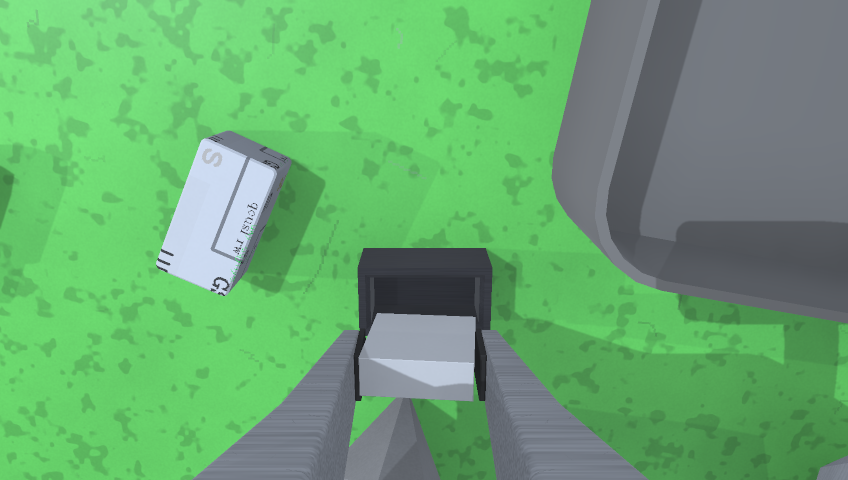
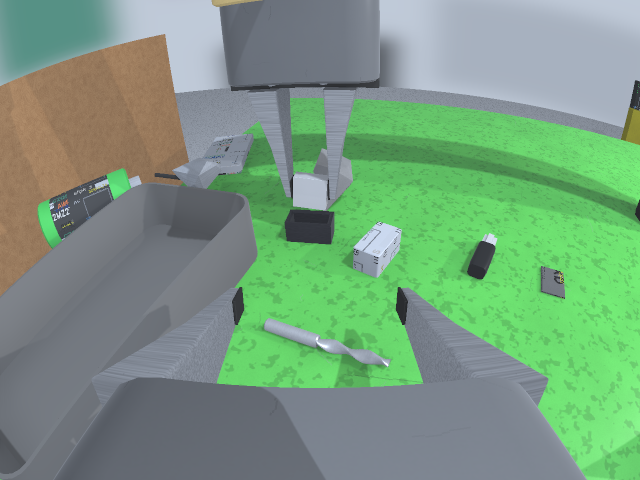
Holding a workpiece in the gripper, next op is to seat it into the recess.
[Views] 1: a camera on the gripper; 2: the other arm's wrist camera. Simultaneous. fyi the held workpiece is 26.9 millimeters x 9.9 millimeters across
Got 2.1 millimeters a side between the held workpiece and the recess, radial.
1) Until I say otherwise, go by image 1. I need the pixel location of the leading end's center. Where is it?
(426, 331)
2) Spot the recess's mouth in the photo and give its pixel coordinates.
(424, 302)
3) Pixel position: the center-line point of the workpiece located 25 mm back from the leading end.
(416, 375)
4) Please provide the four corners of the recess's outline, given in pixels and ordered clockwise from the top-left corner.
(369, 279), (480, 279), (479, 325), (370, 325)
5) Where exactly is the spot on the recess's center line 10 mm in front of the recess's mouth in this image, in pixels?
(425, 316)
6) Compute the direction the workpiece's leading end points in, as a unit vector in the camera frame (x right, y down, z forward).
[0.10, -0.28, 0.96]
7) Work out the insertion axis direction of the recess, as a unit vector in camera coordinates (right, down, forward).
[0.00, -0.28, 0.96]
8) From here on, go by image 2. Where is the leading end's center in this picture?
(310, 205)
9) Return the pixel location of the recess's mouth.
(309, 216)
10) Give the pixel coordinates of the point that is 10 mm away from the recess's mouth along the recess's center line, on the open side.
(309, 206)
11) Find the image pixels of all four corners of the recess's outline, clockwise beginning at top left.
(293, 211), (329, 213), (327, 222), (289, 220)
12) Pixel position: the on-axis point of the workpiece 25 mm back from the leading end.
(311, 178)
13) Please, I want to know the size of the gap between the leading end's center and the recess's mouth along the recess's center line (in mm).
8.0 mm
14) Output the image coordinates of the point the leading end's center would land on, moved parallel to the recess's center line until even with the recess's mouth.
(310, 213)
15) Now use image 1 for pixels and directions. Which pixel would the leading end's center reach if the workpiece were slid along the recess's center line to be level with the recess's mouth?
(425, 319)
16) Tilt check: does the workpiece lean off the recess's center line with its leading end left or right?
Right
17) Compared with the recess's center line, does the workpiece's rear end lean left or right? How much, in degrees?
Left, 6°
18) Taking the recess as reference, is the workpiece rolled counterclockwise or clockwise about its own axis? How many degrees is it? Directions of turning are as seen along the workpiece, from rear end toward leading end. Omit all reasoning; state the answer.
0°
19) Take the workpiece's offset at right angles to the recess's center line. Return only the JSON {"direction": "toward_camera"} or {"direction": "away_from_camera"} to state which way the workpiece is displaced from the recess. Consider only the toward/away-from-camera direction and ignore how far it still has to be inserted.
{"direction": "away_from_camera"}
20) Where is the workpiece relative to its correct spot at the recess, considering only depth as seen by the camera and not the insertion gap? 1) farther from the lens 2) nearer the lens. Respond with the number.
1
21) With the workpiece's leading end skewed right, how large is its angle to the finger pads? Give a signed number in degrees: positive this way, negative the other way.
+6
